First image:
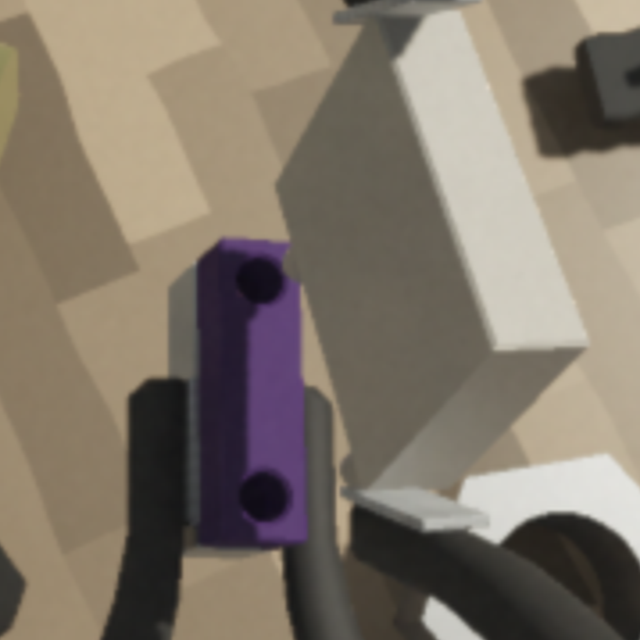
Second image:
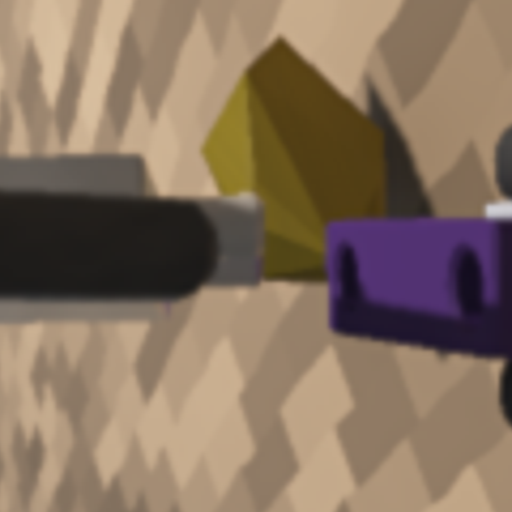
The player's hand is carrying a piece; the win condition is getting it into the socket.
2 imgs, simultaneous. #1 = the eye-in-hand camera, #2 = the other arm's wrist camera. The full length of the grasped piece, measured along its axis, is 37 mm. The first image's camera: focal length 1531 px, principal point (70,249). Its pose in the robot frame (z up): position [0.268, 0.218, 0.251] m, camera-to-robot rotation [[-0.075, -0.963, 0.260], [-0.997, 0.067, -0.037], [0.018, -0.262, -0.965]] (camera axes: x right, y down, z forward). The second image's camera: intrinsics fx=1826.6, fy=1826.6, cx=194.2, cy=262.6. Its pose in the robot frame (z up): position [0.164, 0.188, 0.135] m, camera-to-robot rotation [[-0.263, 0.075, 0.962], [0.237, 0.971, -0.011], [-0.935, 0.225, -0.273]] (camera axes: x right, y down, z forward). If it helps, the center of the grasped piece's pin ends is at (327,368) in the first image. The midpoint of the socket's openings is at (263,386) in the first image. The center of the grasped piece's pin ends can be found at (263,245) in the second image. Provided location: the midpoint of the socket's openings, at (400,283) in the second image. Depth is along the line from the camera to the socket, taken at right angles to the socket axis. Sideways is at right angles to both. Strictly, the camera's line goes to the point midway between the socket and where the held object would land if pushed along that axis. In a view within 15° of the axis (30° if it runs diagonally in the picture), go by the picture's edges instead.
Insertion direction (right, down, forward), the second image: [0.96, -0.03, 0.27]
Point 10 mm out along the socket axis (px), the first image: (293,368)
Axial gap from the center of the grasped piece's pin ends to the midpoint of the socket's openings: 11.1 mm
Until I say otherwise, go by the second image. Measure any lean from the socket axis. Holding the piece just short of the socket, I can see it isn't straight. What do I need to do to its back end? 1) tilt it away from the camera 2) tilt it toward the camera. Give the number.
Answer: 2
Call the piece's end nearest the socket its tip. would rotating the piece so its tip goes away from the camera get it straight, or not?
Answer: yes
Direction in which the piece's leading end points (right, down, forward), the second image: [1.00, -0.02, -0.03]
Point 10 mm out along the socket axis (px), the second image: (278,288)
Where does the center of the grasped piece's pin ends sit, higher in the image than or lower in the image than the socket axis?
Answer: Higher
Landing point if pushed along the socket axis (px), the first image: (291,387)
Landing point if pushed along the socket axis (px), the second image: (399,240)
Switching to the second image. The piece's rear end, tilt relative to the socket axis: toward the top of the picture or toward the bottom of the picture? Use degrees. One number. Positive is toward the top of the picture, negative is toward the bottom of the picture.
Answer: 1
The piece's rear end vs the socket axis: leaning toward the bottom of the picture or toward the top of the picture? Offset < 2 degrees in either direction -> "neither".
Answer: neither
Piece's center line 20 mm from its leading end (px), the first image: (401,268)
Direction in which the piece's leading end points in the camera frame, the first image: [-0.21, 0.54, 0.81]
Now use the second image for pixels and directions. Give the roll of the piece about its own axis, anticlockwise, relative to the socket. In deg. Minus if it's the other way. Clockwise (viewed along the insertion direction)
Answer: 7
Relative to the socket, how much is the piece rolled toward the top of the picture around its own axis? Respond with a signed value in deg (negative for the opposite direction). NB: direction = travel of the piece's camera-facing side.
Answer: 7
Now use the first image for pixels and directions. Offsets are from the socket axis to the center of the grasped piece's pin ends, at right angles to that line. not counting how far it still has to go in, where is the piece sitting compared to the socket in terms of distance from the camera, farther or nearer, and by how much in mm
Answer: farther, 2.9 mm
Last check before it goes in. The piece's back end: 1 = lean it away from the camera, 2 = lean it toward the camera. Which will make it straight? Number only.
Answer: 2
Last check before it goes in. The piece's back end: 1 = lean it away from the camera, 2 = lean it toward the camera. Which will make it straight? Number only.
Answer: 2
